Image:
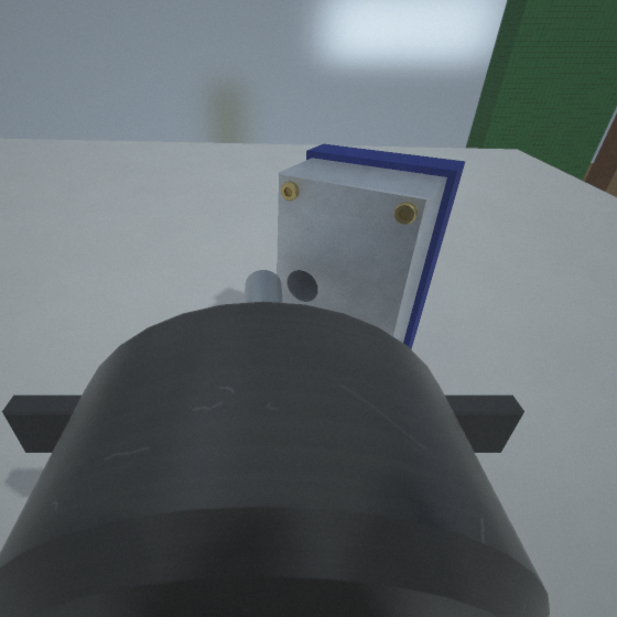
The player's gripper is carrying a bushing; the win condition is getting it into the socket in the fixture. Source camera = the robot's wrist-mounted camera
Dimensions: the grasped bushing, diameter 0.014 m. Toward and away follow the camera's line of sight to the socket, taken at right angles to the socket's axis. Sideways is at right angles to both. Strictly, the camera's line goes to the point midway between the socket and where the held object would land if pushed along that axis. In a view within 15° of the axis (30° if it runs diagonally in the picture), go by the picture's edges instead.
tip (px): (263, 285)
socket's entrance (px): (302, 286)
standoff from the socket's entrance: 15.2 mm
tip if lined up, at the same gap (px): (283, 303)
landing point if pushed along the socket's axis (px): (283, 270)
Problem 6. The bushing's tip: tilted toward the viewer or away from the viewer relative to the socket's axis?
away
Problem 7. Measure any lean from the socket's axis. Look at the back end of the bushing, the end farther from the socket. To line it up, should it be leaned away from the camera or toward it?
Away
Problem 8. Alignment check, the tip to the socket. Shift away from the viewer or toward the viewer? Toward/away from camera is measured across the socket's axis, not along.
toward
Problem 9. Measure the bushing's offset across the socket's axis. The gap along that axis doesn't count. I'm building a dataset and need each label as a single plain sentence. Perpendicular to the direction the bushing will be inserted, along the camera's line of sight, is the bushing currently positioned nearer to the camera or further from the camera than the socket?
It is positioned further from the camera.
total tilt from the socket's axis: 33°
